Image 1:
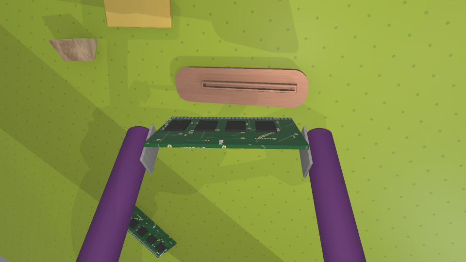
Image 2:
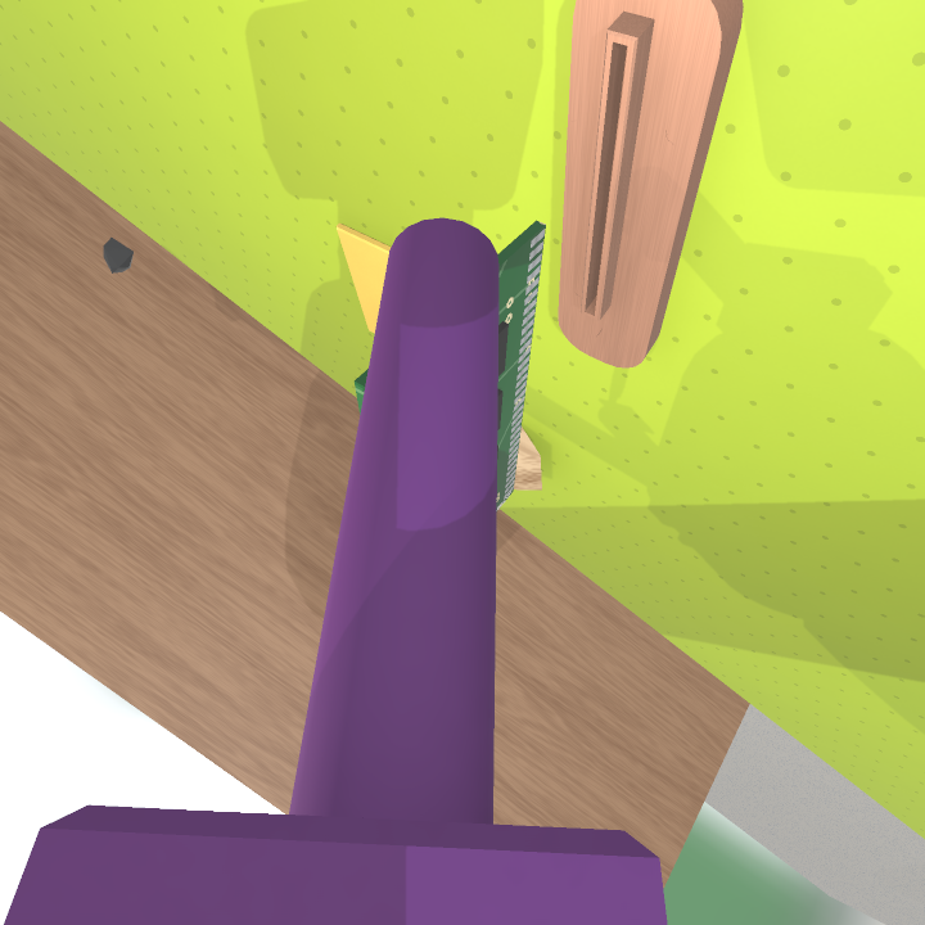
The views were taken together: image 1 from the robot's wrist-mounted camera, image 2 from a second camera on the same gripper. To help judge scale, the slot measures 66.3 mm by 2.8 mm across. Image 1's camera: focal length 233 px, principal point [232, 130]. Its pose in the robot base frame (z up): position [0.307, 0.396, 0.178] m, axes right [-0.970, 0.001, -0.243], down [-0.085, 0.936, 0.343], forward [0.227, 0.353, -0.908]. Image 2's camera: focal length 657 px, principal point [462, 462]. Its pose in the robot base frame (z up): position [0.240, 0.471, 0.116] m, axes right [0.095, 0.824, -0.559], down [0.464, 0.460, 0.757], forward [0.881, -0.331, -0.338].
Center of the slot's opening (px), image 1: [246, 87]

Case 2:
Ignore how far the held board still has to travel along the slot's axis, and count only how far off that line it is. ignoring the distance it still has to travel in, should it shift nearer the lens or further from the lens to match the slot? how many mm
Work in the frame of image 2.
further from the lens, 3.8 mm

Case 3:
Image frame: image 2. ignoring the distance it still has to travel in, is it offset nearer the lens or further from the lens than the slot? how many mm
nearer the lens, 3.8 mm
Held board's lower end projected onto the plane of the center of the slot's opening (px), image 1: [246, 99]
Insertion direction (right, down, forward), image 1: [0.24, -0.34, 0.91]
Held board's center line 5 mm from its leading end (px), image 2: [507, 401]
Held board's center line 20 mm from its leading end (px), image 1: [228, 130]
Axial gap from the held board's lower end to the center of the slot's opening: 45.9 mm
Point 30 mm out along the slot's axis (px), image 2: [525, 305]
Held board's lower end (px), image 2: [523, 384]
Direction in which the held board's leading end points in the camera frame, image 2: [0.58, -0.65, 0.49]
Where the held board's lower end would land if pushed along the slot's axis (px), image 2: [642, 222]
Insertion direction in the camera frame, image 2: [0.56, -0.76, 0.34]
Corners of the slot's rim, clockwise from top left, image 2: [612, 42], [628, 46], [594, 315], [584, 311]
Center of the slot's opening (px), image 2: [601, 207]
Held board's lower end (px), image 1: [230, 118]

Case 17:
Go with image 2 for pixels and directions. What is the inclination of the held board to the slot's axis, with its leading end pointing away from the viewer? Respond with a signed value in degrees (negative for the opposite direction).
10

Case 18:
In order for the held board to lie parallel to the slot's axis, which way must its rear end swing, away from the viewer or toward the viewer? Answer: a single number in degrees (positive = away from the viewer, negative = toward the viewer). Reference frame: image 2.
10
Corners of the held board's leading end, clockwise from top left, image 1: [174, 116], [288, 117], [288, 120], [174, 119]

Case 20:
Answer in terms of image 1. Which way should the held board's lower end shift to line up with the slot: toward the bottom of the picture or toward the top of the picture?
Up

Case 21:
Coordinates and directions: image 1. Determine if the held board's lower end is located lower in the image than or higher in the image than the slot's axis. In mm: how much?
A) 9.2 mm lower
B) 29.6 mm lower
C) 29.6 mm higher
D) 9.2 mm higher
A

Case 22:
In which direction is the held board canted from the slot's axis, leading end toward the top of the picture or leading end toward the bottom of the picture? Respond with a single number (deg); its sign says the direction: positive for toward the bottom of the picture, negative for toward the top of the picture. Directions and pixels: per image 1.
1

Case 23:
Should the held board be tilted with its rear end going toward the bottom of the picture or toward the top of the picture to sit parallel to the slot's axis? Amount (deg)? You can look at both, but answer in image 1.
1 degree down
